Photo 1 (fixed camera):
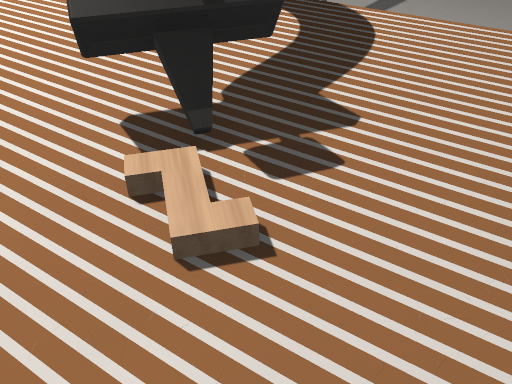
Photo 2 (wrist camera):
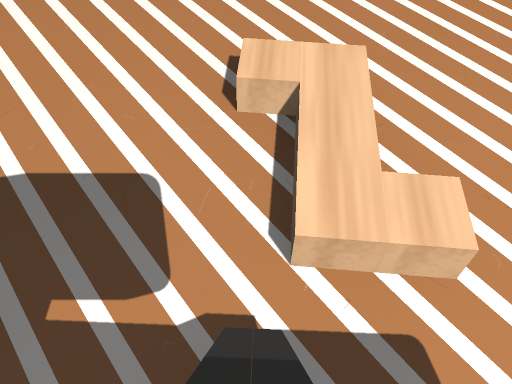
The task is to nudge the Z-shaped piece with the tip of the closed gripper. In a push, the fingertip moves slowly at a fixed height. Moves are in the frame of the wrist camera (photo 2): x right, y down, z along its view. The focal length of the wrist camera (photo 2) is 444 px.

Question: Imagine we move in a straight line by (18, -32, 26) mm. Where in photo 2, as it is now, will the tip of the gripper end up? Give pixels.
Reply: (313, 205)

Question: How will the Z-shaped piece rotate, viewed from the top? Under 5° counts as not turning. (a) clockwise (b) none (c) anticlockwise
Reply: b
